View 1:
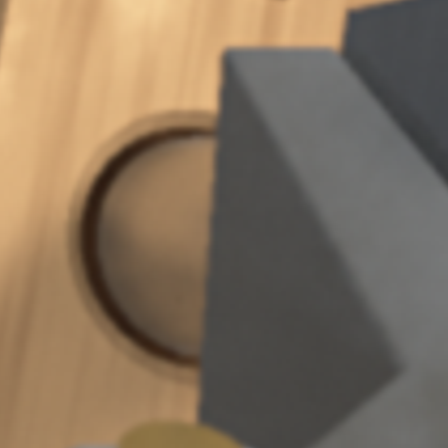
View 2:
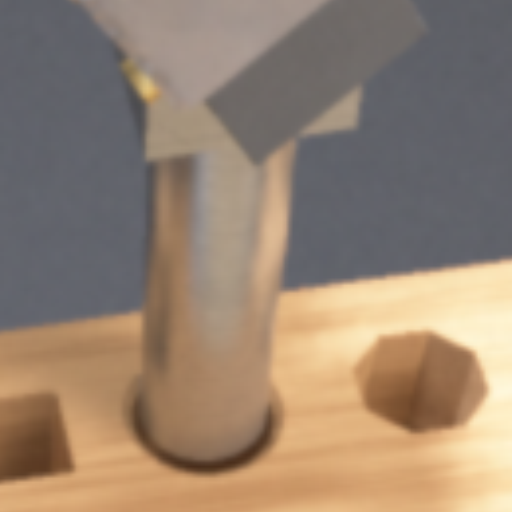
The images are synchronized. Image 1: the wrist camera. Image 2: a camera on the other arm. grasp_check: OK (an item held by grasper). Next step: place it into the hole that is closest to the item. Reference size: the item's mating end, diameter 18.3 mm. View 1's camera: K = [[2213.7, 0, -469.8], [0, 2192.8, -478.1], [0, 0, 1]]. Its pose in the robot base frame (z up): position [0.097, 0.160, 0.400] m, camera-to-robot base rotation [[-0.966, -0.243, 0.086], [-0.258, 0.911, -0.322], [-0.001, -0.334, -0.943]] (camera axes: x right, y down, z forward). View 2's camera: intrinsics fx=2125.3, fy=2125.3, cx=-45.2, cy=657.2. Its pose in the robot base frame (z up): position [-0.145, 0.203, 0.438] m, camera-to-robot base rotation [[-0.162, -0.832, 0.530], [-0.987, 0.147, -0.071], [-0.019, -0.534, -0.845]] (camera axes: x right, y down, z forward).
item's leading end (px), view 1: (203, 246)
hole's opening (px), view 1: (200, 245)
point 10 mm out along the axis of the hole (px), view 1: (235, 243)
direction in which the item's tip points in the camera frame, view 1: [0.00, 0.29, 0.96]
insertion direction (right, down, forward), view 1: [0.00, 0.33, 0.94]
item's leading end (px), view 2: (203, 409)
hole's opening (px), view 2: (203, 411)
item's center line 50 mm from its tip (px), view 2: (220, 160)
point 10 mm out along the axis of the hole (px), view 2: (208, 366)
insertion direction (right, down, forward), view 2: [0.02, 0.53, 0.85]
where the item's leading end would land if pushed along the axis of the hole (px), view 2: (202, 411)
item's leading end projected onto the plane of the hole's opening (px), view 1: (201, 246)

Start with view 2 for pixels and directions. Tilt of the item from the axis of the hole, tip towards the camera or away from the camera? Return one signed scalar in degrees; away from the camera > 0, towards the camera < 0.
1

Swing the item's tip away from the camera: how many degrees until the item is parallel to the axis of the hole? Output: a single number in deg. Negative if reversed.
-1

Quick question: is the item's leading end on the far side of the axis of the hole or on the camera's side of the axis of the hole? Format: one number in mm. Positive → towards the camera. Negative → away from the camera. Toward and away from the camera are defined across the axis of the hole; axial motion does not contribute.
0

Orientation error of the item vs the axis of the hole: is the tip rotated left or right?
right

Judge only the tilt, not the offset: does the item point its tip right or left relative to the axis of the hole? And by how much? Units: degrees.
right, 2 degrees

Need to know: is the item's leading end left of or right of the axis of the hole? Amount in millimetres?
0 mm
